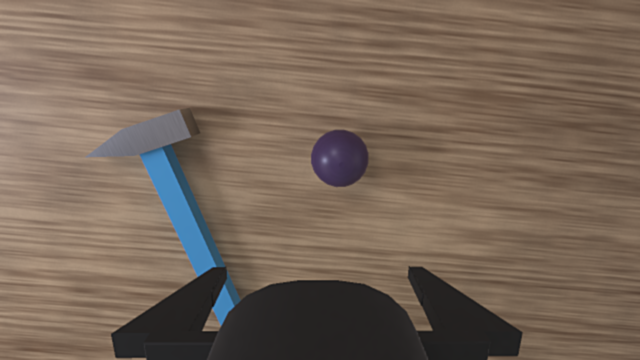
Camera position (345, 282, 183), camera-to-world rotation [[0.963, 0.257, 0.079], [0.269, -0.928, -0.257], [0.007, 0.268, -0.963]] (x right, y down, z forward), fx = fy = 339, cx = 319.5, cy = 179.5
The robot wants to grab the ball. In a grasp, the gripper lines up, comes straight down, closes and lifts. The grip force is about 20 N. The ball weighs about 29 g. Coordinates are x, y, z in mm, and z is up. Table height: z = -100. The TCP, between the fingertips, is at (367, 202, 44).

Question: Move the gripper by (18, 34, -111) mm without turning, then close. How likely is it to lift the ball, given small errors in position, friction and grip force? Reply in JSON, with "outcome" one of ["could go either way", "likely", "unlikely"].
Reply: {"outcome": "could go either way"}
